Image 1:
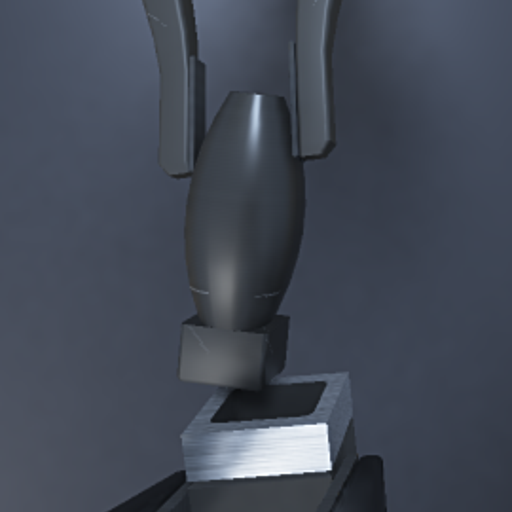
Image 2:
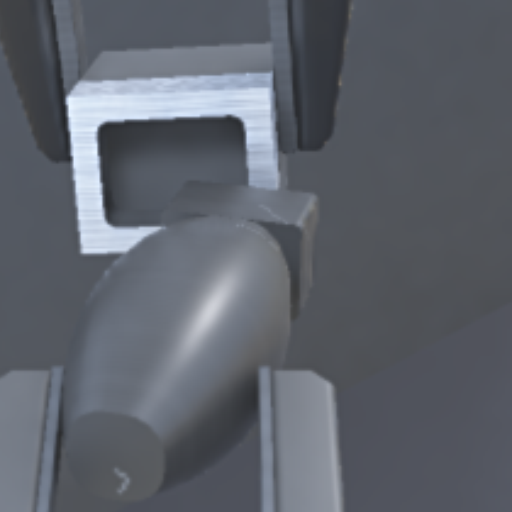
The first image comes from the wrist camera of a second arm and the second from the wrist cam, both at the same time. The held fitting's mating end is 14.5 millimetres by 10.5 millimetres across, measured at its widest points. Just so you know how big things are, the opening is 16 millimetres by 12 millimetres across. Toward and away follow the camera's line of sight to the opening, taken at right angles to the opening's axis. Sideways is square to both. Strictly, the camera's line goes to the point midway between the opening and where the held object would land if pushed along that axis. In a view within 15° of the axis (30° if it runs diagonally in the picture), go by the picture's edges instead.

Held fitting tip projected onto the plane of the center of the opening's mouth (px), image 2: (252, 224)
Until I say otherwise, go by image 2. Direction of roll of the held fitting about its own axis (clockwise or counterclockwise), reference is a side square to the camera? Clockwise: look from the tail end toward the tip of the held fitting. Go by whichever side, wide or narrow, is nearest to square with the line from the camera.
Counterclockwise
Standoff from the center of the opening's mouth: 0.22 cm
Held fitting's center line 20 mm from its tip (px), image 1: (243, 258)
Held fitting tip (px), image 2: (250, 230)
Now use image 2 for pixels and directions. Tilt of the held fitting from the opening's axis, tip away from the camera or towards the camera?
Towards
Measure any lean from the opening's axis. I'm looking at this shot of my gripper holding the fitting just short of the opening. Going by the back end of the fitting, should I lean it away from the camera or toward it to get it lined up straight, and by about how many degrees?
Toward the camera, 7°
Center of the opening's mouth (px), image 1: (271, 401)
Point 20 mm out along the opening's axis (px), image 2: (151, 229)
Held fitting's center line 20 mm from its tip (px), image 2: (203, 309)
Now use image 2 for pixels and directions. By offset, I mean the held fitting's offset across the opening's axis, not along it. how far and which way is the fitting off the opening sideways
9.6 mm right
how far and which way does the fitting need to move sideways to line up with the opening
9.6 mm left
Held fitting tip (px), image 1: (232, 375)
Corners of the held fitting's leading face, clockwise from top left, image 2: (188, 179), (316, 193), (312, 280), (187, 265)
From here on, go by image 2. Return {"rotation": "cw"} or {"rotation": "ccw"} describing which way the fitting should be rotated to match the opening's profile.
{"rotation": "ccw"}
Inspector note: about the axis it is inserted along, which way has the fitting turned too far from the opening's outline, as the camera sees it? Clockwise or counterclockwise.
clockwise
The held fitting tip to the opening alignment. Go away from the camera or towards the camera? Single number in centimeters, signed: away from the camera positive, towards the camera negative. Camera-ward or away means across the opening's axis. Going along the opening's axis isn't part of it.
-0.32
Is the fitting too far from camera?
Yes
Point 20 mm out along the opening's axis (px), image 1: (257, 281)
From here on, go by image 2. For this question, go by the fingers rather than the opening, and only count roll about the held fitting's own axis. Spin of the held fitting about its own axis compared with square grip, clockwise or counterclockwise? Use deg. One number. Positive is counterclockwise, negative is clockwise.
-1
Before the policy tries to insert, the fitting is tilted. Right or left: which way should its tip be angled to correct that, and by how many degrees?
Left, 8 degrees
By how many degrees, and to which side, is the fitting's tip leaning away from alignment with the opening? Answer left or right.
8 degrees, right
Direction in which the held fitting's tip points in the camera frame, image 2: [0.24, -0.34, 0.91]
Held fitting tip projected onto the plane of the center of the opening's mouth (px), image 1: (234, 387)
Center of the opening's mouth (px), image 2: (173, 172)
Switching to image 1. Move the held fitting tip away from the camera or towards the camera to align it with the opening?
Towards
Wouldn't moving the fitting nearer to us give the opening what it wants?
Yes
